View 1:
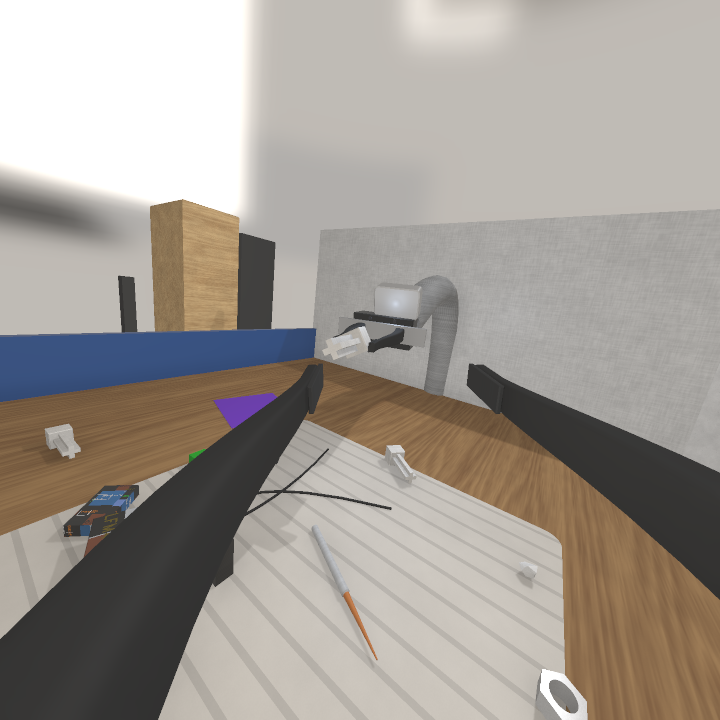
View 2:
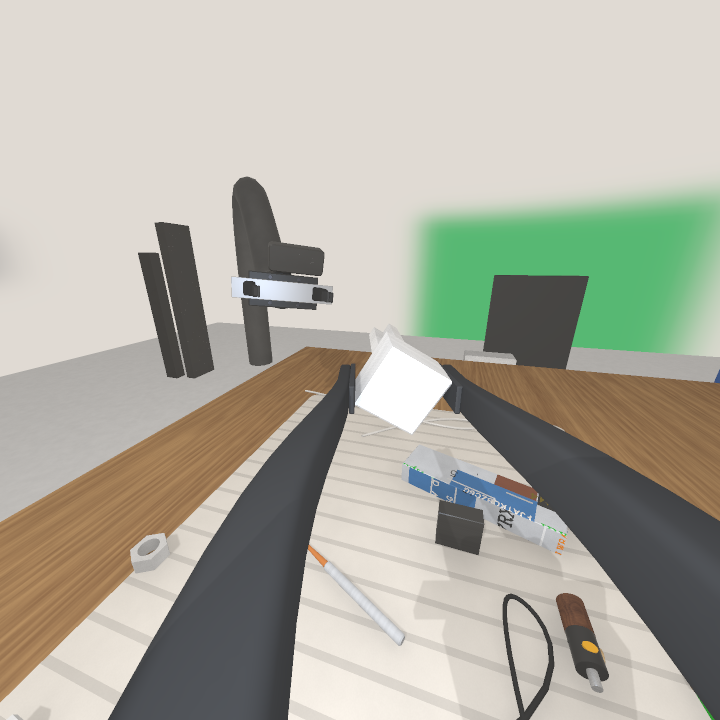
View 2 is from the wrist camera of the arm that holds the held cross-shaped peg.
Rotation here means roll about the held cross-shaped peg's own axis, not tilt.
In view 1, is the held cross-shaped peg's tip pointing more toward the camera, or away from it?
Toward

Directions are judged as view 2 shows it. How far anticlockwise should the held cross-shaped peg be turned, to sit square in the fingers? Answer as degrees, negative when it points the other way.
31

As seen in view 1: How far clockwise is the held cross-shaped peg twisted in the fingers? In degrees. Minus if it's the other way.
-31
